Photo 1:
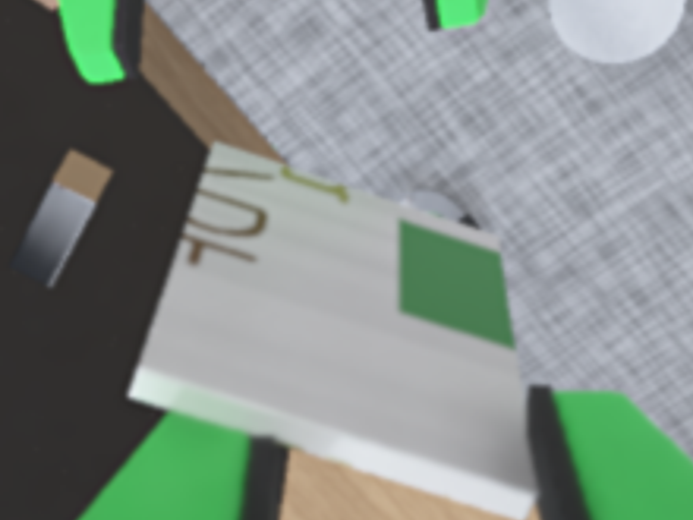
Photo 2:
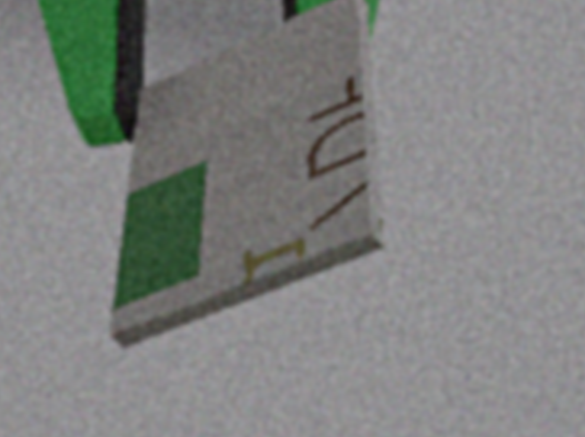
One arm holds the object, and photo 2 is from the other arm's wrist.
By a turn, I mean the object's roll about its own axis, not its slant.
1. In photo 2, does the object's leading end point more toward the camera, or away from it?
toward
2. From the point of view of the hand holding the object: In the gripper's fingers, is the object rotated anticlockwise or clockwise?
clockwise
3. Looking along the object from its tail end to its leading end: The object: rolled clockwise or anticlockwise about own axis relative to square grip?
clockwise
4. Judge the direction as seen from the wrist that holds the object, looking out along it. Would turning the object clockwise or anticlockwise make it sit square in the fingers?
anticlockwise
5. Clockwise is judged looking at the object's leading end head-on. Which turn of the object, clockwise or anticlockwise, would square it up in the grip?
clockwise
